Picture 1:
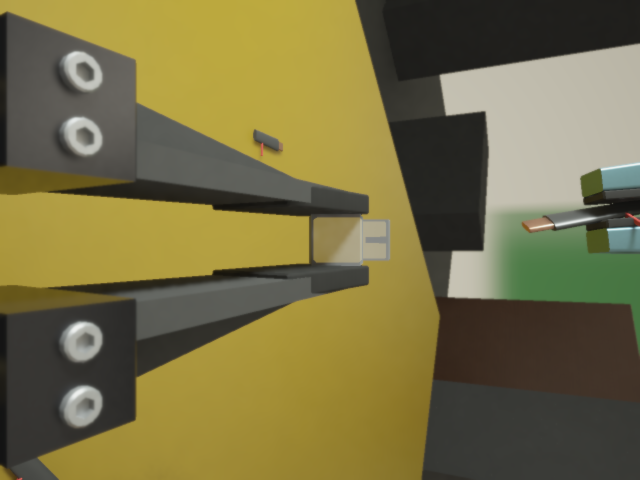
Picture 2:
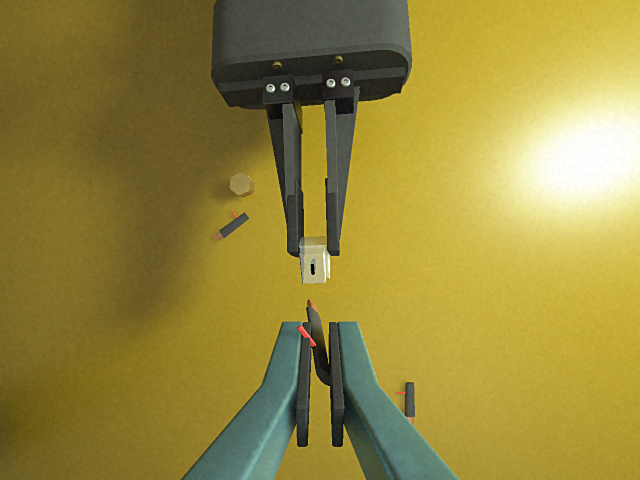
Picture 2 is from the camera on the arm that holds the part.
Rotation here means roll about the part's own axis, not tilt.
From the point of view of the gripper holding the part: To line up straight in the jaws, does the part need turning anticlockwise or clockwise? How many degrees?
Clockwise, 31°

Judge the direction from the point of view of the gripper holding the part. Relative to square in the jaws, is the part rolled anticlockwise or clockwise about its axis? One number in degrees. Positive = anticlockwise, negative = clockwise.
31

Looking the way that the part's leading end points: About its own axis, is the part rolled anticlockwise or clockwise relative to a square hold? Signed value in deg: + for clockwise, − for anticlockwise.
-31
